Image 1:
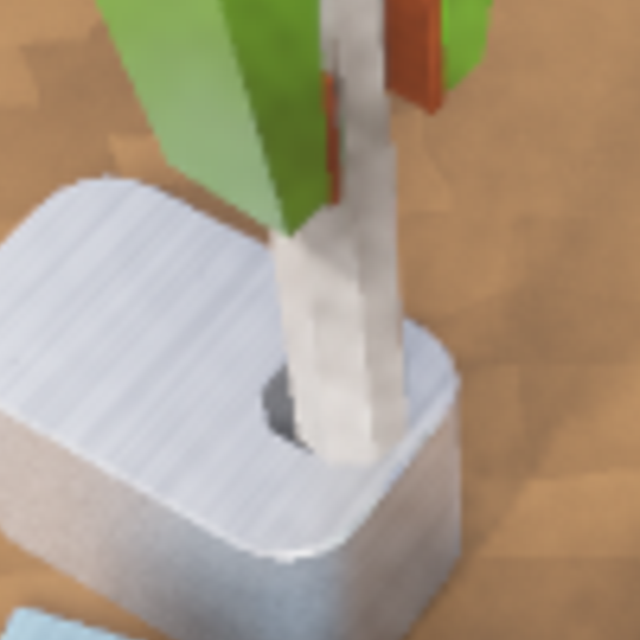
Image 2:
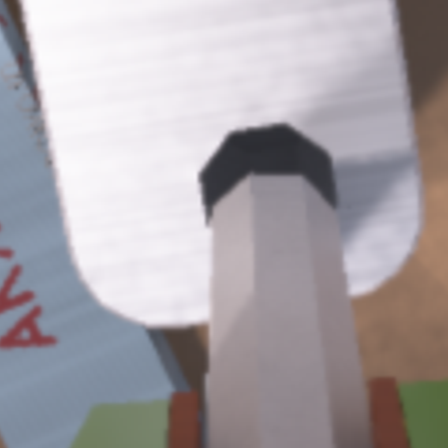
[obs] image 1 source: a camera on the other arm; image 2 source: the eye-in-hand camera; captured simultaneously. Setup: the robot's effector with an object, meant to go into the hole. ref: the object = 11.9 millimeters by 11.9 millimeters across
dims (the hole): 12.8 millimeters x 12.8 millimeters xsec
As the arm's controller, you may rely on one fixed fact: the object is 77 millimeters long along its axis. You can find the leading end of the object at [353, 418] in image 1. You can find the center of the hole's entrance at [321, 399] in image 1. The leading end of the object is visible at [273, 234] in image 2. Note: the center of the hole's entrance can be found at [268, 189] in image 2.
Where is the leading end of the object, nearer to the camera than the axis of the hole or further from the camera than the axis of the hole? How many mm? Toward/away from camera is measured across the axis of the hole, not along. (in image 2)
further, 4.4 mm
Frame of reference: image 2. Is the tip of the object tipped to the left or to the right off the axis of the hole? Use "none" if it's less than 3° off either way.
none
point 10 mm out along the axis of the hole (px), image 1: [315, 346]
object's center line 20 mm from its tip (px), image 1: [342, 308]
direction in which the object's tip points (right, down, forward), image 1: [0.00, 0.61, 0.79]
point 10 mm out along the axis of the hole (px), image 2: [270, 225]
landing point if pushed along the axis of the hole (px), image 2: [273, 233]
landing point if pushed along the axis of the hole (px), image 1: [353, 418]
